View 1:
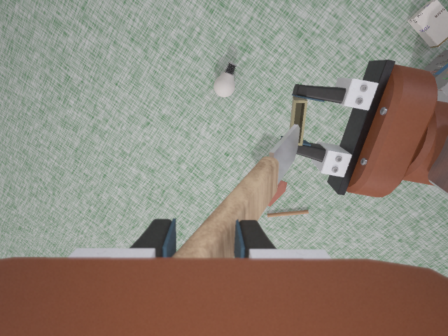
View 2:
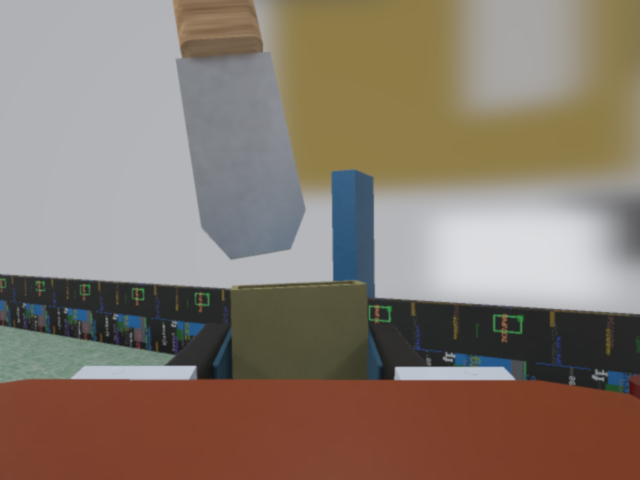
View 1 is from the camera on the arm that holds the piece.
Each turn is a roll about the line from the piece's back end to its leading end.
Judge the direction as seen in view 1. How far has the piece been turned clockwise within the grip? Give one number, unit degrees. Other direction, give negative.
-5
